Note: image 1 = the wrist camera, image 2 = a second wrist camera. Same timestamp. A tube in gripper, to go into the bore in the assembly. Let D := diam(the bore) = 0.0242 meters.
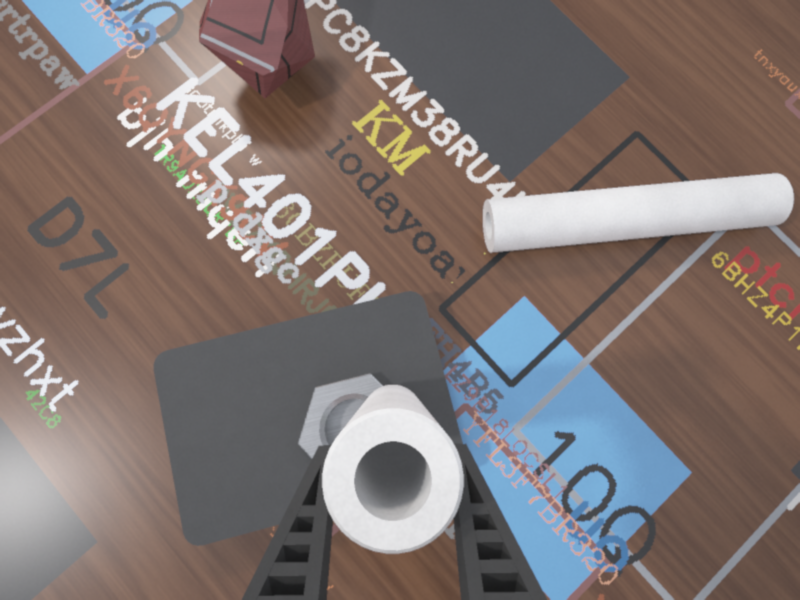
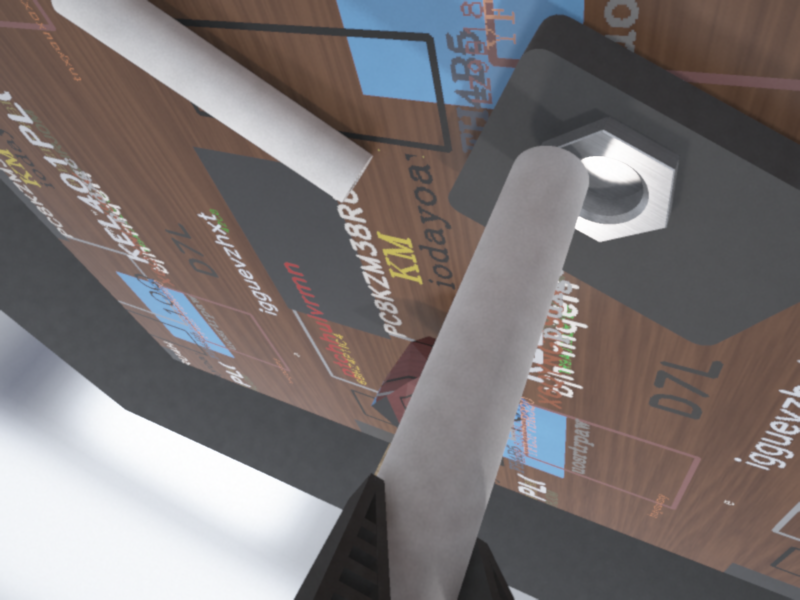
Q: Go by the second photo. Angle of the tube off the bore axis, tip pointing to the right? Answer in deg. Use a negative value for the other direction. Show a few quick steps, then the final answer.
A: Tip at [549, 177]
50 mm back along its center line: [503, 299]
If it were straight, that would be at [492, 301]
The difference has a component of 10.1 px to the right
At about 3.78 px/mm, that's 10.1 / 3.78 = 2.7 mm
Its rear end leans asin(2.7 / 50) = 3° that way, so its tip points to the left
Answer: -3

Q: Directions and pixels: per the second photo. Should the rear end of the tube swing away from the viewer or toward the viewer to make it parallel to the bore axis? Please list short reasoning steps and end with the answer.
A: If it were straight, the tube would be seen about 45° from end-on
It's seen about 41° from end-on
Its rear end leans 45 - 41 = 4° toward the viewer, so its tip points away from the viewer
Answer: away

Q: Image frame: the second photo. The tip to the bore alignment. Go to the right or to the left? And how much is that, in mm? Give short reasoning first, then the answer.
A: Tip at [549, 177], bore at [601, 192]
Gap along the axis ≈ 3.8 mm
Pushed straight in, it lands at [553, 169]
Its miss has a component of 52.8 px to the left
Scale that way ≈ 3.27 px/mm
Offset = 52.8 / 3.27 = 16.1 mm
Answer: 16.1 mm right

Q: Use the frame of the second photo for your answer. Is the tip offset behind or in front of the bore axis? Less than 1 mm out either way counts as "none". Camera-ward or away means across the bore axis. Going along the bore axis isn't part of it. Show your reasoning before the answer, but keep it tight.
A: Tip at [549, 177], bore at [601, 192]
Gap along the axis ≈ 3.8 mm
Pushed straight in, it lands at [553, 169]
Its miss has a component of 4.8 px toward the viewer
Scale that way ≈ 2.4 px/mm
Offset = 4.8 / 2.4 = 2.0 mm
Answer: in front
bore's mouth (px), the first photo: [354, 428]
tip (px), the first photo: [392, 414]
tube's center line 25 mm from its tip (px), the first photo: [392, 420]
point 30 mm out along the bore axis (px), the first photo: [350, 431]
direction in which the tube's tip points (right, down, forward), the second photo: [0.38, -0.75, 0.54]
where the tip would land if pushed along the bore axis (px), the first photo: [392, 414]

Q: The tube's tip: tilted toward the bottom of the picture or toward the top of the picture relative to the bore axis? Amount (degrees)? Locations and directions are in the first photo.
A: 4° up

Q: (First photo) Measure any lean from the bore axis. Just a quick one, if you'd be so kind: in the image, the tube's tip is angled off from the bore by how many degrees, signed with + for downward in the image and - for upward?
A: -4°
